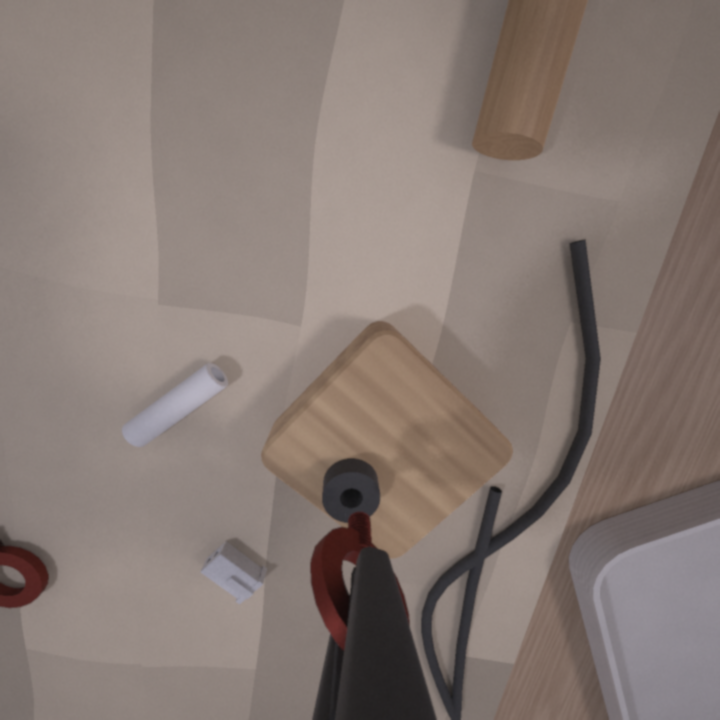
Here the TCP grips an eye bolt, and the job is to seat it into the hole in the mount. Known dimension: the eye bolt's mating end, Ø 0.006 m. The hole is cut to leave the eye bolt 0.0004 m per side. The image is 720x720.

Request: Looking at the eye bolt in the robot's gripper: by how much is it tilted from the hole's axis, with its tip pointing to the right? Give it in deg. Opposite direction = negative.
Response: 2
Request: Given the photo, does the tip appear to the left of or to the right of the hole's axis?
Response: right
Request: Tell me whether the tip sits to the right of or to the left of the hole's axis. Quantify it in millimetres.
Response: right, 2 mm
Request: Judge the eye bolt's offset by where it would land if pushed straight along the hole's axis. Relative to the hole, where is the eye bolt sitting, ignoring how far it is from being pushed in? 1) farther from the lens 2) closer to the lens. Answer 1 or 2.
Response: 2
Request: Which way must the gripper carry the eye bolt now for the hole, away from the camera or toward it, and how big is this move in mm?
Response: Away from the camera, 1 mm.
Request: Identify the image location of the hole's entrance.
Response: [351, 498]
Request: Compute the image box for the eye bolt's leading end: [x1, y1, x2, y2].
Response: [348, 511, 370, 529]
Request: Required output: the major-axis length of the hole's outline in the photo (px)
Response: 23 px
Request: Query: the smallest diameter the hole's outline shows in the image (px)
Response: 20 px
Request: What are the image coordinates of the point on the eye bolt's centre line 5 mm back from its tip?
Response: [359, 535]
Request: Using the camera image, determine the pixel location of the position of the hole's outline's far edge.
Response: [351, 508]
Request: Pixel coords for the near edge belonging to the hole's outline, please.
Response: [350, 488]
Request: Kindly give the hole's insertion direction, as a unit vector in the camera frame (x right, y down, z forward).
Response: [-0.05, -0.26, 0.97]
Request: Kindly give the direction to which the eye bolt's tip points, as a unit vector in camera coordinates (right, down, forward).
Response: [-0.02, -0.30, 0.95]
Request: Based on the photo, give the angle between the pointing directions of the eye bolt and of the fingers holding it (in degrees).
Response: 3°
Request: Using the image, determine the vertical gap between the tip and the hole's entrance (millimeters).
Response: 11 mm
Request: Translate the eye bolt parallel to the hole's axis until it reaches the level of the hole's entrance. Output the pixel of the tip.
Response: [357, 493]
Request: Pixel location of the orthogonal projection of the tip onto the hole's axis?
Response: [352, 525]
